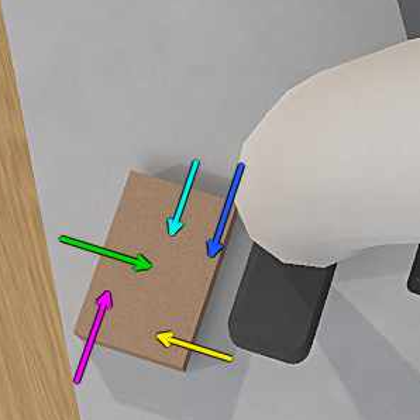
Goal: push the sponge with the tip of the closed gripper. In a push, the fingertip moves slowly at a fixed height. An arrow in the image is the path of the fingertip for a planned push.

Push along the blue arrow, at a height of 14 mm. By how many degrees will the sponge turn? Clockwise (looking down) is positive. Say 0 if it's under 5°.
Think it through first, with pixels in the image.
The push goes from (241, 165) to (211, 254).
In the image, it goes mostly down.
The center of mass is at (158, 271).
The push's line passes right of the center of mass.
Pushing down, right of the center of mass, turns it clockwise.
Answer: 14
